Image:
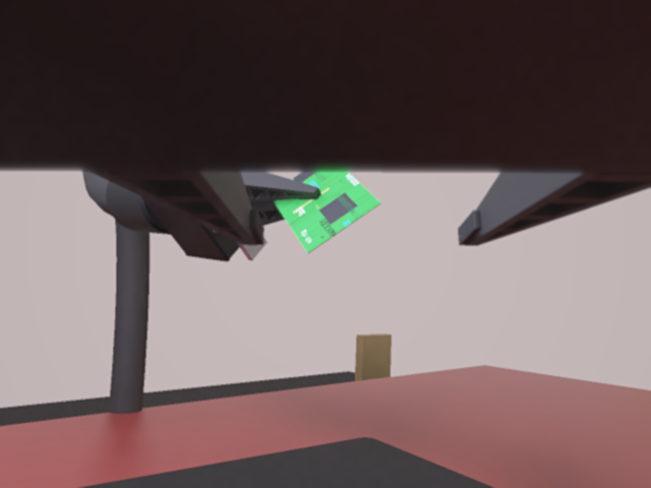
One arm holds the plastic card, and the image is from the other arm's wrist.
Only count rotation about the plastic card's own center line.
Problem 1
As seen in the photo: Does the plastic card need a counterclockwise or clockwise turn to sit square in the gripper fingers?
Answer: Clockwise
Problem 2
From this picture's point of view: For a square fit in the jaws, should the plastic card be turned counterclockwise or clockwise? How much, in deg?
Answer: 4° clockwise
